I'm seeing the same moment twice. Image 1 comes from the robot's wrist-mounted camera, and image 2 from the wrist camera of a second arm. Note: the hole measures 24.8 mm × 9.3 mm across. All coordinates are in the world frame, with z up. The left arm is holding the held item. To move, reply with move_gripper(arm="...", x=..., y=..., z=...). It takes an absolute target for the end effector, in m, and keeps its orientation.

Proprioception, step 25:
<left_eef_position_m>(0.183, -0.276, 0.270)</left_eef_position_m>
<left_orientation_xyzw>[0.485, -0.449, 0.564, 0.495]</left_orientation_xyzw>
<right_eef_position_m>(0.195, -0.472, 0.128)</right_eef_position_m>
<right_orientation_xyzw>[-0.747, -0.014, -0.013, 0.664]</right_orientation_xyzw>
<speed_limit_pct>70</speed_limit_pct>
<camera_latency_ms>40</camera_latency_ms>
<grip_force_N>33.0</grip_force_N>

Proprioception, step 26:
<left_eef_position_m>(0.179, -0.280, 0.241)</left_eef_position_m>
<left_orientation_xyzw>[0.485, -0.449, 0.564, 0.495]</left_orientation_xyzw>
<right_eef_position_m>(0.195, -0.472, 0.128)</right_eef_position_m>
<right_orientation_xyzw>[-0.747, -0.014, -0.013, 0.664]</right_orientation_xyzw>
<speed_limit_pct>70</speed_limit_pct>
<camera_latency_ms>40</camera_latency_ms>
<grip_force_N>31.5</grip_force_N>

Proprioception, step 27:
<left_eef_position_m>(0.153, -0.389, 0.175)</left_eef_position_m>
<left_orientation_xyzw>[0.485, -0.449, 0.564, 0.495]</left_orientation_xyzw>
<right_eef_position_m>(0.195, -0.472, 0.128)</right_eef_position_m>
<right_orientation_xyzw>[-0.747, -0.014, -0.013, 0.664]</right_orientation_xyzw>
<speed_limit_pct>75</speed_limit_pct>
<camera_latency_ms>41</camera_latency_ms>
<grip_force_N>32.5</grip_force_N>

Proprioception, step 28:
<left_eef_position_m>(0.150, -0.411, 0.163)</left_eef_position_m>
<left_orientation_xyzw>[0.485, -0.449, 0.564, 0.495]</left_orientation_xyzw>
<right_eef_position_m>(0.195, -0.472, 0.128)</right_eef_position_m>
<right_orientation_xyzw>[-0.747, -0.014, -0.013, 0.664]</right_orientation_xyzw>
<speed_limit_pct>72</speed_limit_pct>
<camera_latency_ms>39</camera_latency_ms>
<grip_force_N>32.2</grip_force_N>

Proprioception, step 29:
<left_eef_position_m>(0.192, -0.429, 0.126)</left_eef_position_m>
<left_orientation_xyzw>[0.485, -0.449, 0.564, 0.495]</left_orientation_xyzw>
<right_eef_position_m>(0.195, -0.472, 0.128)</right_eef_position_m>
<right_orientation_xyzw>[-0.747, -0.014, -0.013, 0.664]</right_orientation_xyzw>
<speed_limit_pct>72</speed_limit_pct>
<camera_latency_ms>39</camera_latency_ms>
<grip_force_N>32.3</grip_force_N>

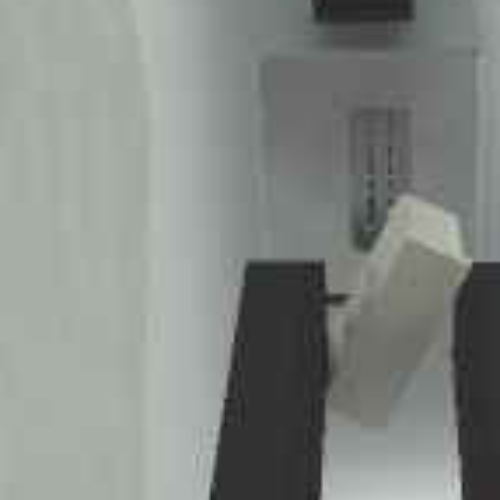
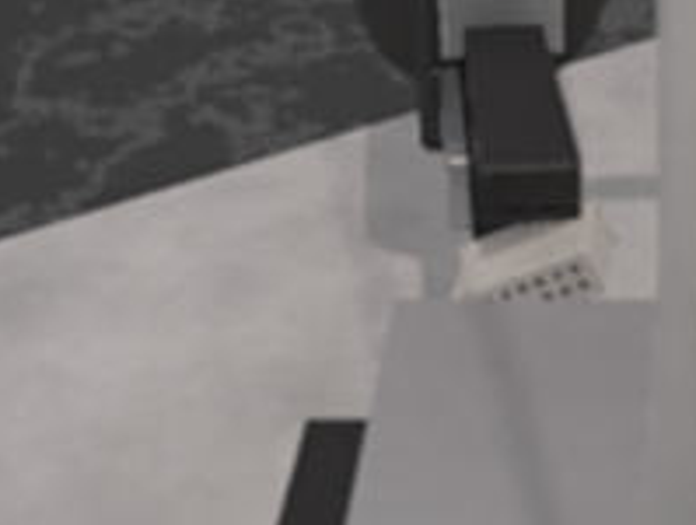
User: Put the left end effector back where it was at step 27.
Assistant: move_gripper(arm="left", x=0.153, y=-0.389, z=0.175)
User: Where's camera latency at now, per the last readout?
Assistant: 39 ms
